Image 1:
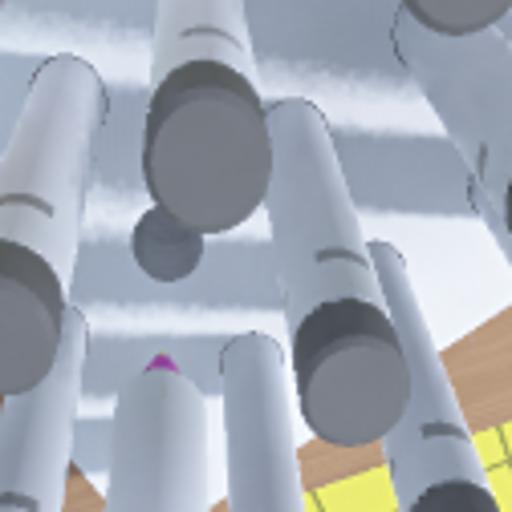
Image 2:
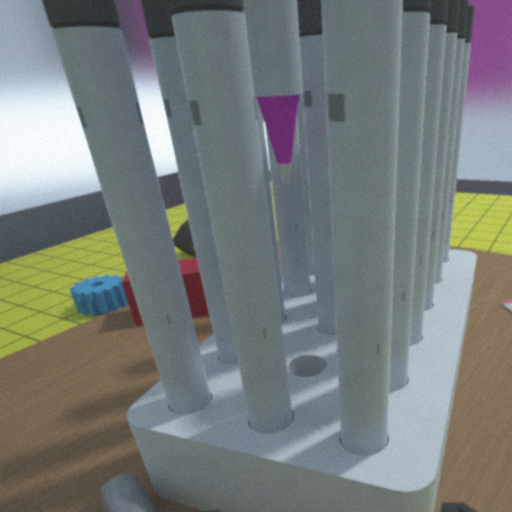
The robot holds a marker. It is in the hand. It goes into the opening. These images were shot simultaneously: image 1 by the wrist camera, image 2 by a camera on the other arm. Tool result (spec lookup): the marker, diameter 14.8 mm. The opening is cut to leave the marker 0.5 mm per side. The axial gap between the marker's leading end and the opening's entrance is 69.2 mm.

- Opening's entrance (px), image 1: (167, 244)
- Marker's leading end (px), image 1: (162, 354)
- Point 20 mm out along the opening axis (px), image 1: (166, 275)
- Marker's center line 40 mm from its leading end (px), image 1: (159, 460)
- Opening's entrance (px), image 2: (307, 365)
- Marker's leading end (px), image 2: (286, 183)
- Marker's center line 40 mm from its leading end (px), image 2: (271, 30)
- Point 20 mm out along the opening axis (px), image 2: (303, 321)
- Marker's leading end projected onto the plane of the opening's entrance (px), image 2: (303, 361)
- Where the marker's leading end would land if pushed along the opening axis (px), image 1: (167, 227)

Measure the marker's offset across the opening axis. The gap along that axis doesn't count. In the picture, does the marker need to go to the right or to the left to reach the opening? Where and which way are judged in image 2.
It needs to go to the right.

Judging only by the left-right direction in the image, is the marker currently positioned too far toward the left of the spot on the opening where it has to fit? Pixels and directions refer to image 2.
Yes

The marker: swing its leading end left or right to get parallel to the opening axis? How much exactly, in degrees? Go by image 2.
0°

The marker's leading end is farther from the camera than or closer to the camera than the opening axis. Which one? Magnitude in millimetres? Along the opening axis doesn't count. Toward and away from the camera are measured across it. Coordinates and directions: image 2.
Farther, 3.0 mm

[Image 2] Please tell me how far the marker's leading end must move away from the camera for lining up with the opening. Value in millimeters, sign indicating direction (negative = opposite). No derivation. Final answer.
-3.0

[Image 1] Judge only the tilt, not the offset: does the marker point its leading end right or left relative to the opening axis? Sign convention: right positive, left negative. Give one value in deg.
0

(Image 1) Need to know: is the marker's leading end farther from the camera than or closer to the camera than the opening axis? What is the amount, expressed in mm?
Closer, 3.4 mm
